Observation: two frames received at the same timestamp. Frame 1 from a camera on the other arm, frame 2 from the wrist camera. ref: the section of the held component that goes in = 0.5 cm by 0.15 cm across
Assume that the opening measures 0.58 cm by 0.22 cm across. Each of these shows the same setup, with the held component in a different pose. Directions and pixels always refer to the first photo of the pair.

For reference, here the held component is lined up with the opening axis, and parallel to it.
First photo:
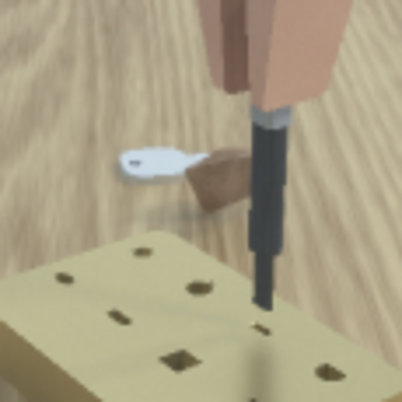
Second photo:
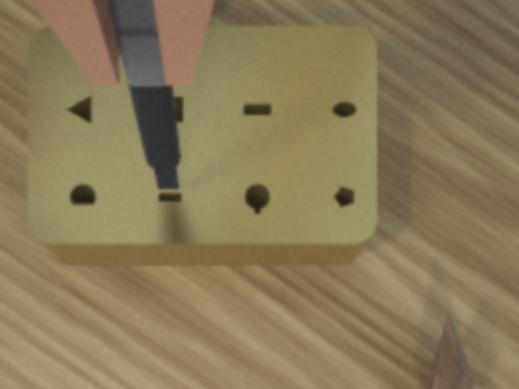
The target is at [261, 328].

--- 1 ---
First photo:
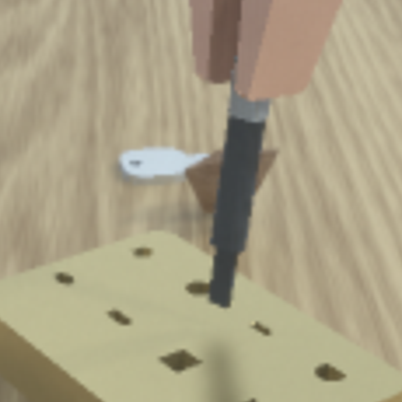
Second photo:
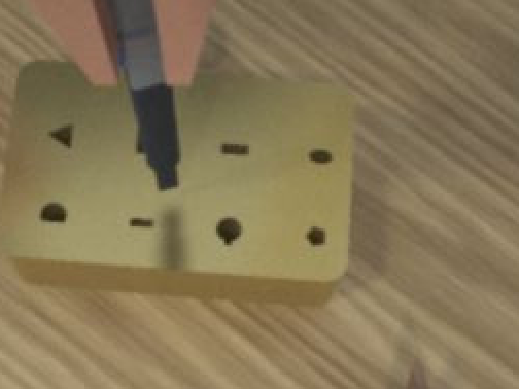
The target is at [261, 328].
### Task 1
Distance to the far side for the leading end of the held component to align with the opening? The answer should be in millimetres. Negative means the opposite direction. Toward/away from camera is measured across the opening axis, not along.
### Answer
-0.6

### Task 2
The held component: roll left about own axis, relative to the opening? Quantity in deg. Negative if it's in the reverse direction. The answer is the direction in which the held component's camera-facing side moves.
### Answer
-20

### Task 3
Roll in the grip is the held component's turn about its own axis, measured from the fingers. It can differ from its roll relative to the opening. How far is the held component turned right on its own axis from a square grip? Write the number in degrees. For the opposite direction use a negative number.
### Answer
16

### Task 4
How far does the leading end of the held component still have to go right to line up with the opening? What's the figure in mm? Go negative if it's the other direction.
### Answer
9.3
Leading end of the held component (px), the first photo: [218, 304]
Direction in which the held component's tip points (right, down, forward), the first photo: [-0.14, 0.86, 0.48]

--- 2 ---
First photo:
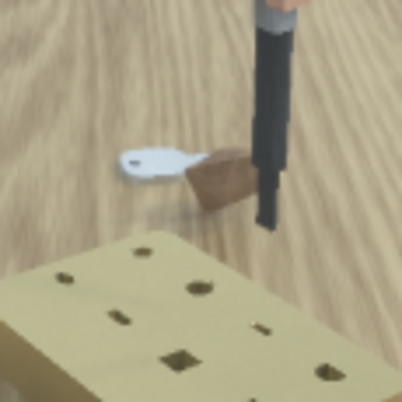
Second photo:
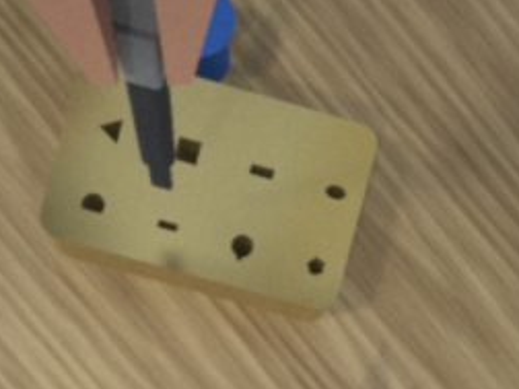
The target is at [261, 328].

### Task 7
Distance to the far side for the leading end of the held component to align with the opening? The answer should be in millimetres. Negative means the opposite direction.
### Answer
0.0

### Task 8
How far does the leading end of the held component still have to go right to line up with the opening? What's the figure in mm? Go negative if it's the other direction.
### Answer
0.0
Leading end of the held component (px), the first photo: [266, 227]
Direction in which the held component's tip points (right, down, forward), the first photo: [-0.02, 0.83, 0.56]

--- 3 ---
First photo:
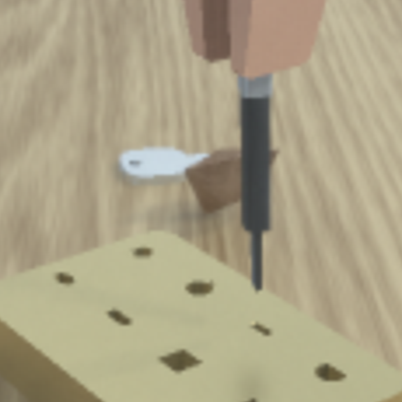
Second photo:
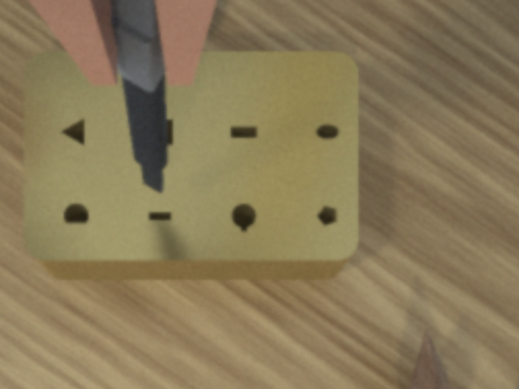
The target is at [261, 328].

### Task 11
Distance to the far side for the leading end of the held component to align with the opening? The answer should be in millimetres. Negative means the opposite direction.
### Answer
1.8

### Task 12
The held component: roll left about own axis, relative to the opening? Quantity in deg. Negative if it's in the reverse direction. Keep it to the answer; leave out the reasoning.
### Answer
29

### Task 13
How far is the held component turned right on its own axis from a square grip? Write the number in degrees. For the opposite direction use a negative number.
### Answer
-29

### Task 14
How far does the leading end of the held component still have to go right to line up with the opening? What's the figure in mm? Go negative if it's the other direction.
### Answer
1.4
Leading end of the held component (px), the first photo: [256, 286]
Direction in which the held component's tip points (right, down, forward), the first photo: [0.02, 0.86, 0.51]

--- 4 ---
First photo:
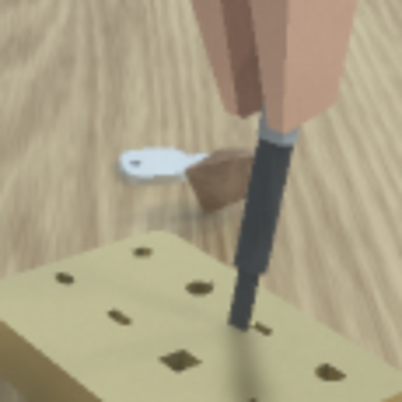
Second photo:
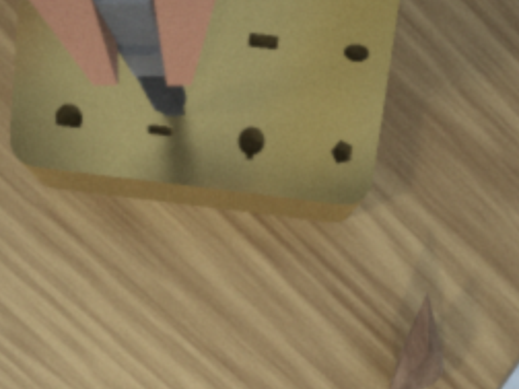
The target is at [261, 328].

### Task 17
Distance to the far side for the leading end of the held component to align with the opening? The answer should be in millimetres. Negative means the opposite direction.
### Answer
0.4

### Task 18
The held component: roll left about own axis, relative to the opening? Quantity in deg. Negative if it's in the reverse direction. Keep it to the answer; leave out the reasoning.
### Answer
-7

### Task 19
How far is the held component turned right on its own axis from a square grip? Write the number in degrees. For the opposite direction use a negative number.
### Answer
0

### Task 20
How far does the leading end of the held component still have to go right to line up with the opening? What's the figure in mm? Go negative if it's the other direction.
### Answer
5.0
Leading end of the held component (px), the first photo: [238, 326]
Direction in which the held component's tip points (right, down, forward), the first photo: [-0.18, 0.89, 0.43]

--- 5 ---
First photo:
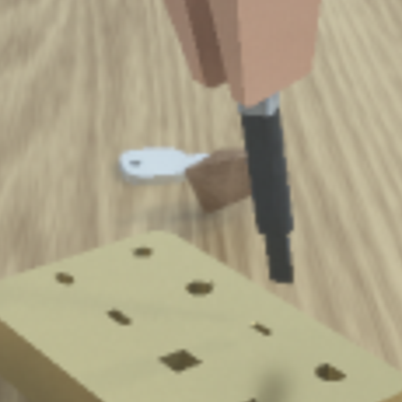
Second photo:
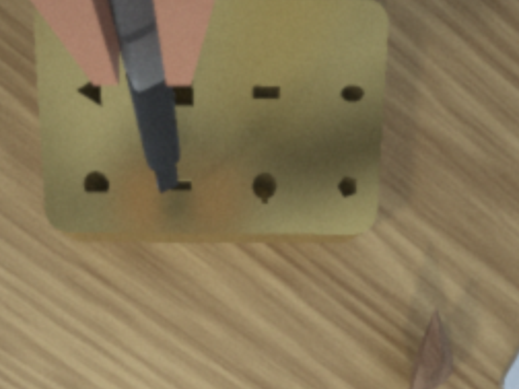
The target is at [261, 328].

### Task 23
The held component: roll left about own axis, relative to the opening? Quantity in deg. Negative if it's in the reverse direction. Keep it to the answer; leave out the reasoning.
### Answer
-27

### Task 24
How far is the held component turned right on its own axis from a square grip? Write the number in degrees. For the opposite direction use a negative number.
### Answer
27

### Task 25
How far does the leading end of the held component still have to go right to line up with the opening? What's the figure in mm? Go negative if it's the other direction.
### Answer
-4.0
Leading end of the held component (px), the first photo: [282, 280]
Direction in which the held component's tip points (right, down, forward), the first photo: [0.14, 0.73, 0.67]
